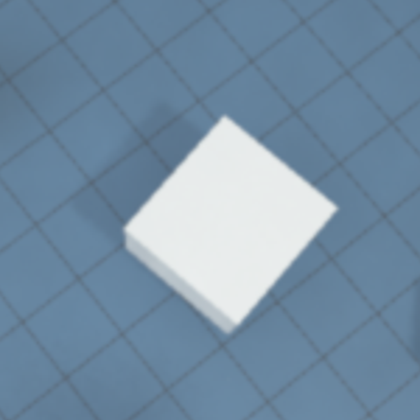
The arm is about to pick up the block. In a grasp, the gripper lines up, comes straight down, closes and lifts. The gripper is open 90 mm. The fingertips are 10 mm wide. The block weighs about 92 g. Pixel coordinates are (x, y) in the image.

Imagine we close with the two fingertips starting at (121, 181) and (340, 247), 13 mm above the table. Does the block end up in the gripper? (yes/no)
yes
